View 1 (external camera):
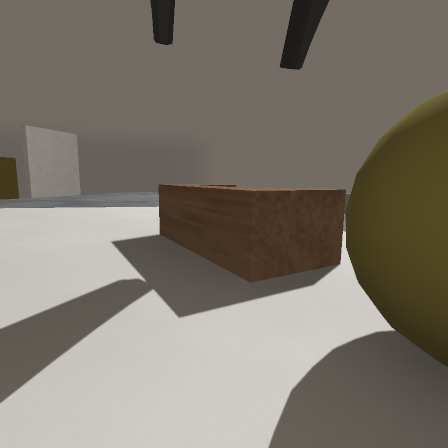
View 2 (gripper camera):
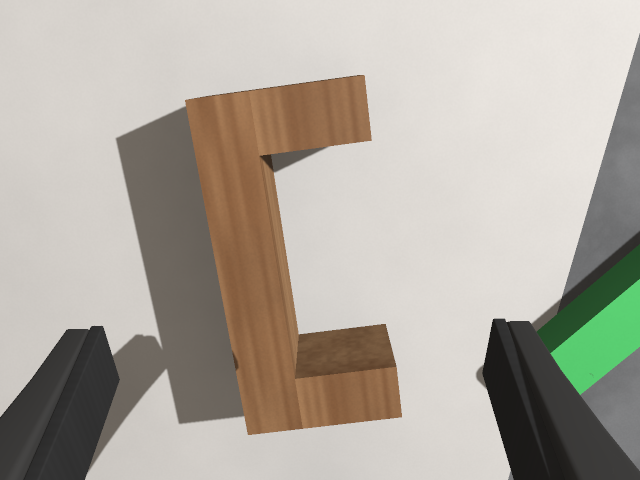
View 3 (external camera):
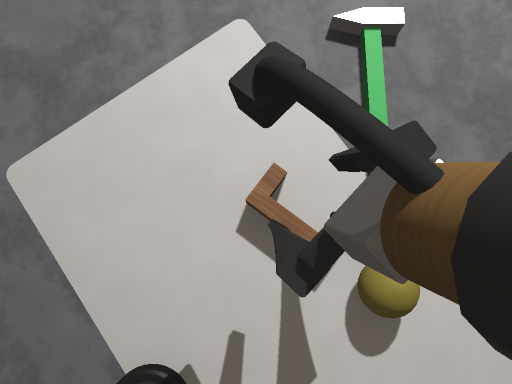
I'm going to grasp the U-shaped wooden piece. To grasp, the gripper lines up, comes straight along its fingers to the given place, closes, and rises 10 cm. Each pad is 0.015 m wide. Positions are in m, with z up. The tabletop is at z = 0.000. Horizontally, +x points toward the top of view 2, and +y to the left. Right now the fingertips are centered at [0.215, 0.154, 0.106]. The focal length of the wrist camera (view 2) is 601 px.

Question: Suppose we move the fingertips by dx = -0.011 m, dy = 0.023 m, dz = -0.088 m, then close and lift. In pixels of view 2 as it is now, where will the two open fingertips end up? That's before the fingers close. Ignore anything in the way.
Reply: [135, 265] and [346, 261]

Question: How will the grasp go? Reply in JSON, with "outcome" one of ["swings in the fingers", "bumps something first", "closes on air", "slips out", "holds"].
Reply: {"outcome": "holds"}

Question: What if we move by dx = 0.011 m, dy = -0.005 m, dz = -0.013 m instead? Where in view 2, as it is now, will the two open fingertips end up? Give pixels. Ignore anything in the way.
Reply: [153, 273] and [497, 267]

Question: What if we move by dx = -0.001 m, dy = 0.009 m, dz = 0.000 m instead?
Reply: [64, 355] and [438, 348]

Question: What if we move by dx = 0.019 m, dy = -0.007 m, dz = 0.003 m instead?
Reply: [135, 259] and [536, 252]

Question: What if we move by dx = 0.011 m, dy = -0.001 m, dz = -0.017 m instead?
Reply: [141, 269] and [474, 263]

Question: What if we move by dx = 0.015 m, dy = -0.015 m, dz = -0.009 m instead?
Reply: [197, 262] and [556, 255]

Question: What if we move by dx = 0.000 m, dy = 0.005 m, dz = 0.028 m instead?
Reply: [15, 437] and [503, 429]
